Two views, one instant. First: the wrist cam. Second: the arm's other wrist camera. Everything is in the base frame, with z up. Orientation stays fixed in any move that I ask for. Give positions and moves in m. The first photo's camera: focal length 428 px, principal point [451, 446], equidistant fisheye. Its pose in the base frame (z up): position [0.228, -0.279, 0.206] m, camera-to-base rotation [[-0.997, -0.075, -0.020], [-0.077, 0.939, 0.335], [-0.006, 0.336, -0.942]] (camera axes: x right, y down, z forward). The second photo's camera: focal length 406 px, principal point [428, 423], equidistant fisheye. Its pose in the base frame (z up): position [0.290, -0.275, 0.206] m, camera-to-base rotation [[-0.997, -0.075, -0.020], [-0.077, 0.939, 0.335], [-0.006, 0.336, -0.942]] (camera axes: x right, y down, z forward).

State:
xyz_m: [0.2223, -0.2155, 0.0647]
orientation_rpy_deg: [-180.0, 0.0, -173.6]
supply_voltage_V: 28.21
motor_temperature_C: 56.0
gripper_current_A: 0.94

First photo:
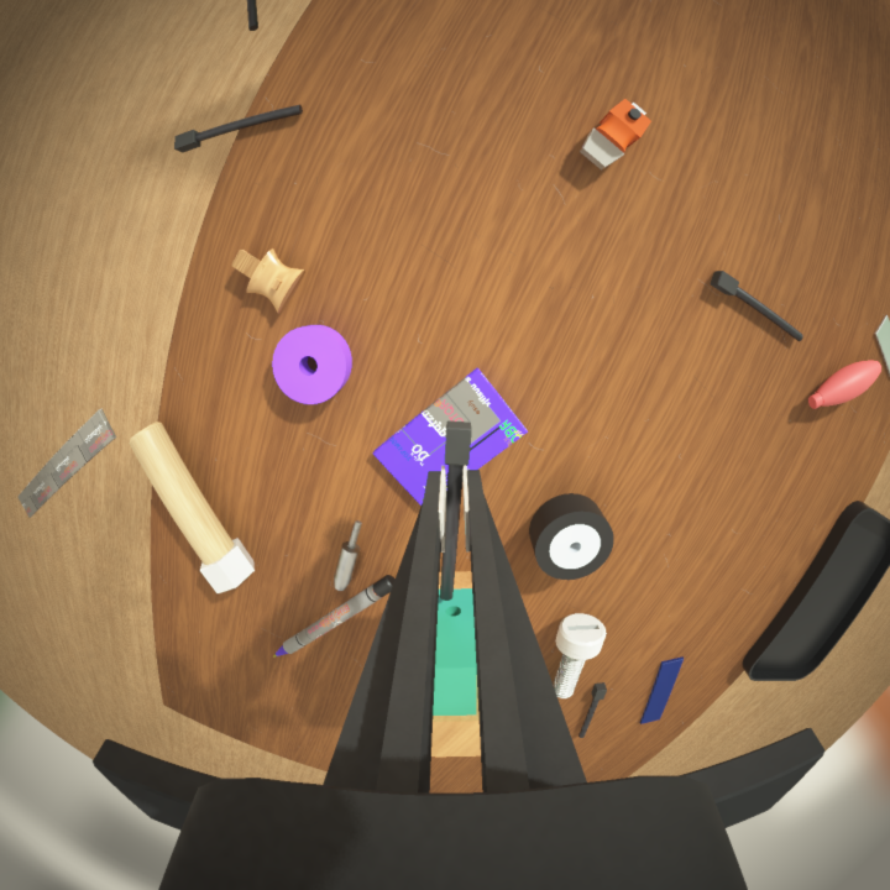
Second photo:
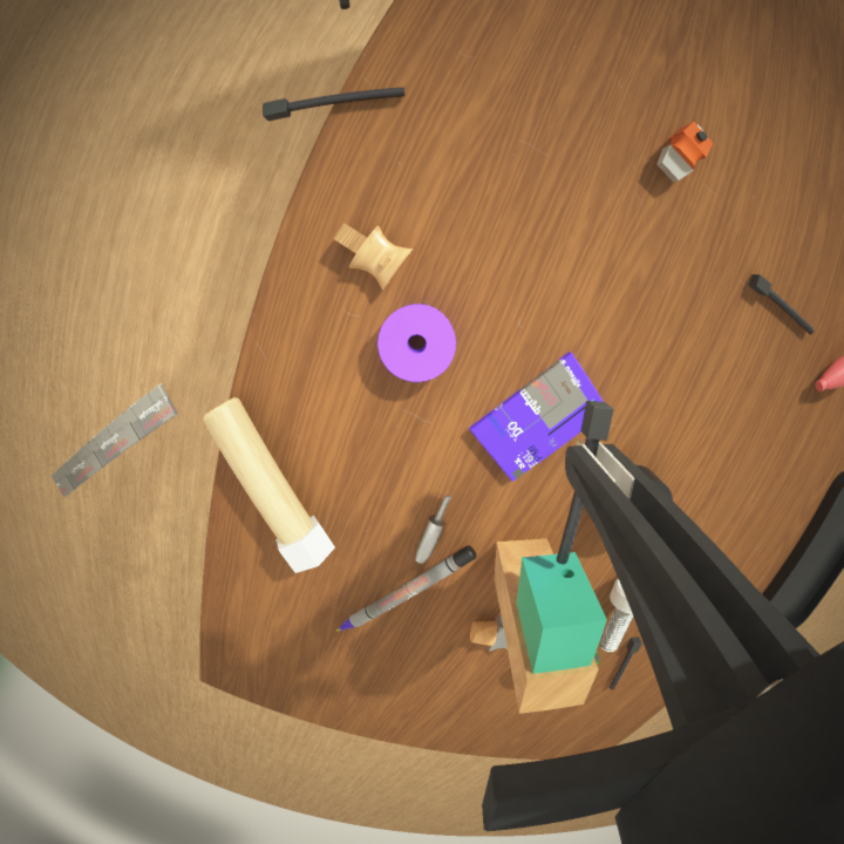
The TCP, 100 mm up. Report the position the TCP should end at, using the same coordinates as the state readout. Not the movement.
[0.2223, -0.2155, 0.1647]

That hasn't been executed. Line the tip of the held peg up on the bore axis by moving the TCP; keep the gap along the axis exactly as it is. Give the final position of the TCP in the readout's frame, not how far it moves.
[0.2195, -0.2158, 0.0677]

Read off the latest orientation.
[-180.0, 0.0, -173.6]
